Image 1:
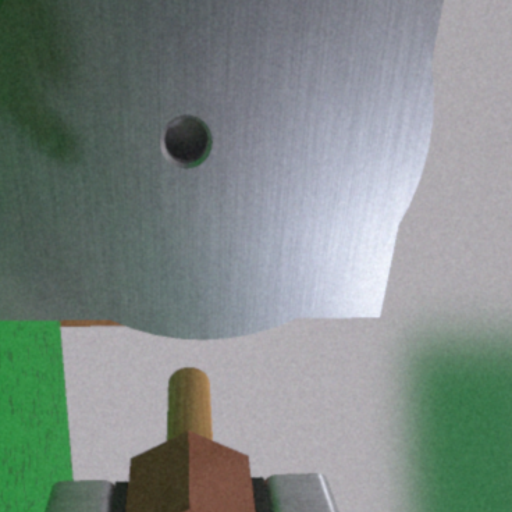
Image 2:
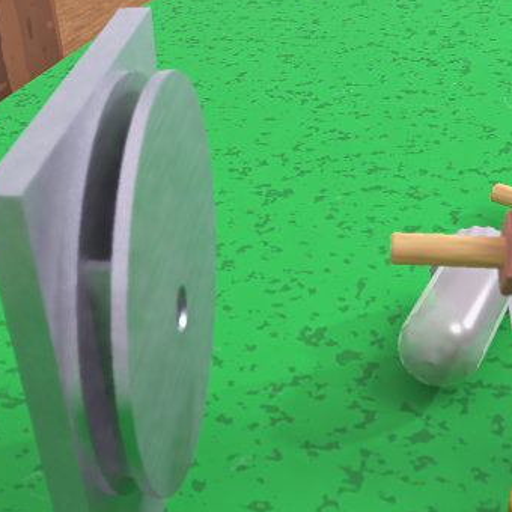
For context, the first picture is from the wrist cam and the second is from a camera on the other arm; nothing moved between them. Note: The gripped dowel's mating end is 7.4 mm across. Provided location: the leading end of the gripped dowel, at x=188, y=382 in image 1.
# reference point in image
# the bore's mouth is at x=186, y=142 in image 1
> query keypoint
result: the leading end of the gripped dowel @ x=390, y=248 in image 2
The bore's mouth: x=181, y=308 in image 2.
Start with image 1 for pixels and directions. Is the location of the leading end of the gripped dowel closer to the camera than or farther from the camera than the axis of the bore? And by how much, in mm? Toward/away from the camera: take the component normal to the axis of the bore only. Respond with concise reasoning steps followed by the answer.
Image 1: leading end at x=188, y=382, bore at x=186, y=142
Image 2: leading end at x=390, y=248, bore at x=181, y=308
Let g be the gap along the axis, d the offset away from image 1's camera, and s the offset to the right in image 1
s ≈ -1.5 mm
In image 1 it looks 39.4 mm out along the axis: 0.29 g + 0.96 d + 0.02 s = 39.4
In image 2 it looks 48.4 mm out along the axis: 0.98 g + 0.16 d - 0.12 s = 48.4
Solving: g = 44.7 mm, d = 27.6 mm
Final answer: farther, 27.6 mm
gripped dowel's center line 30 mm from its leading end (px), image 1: x=190, y=502
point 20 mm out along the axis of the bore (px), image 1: x=188, y=177
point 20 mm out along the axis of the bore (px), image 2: x=272, y=310
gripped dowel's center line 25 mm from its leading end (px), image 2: x=502, y=252
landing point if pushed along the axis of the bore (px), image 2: x=202, y=245
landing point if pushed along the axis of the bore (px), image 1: x=184, y=267
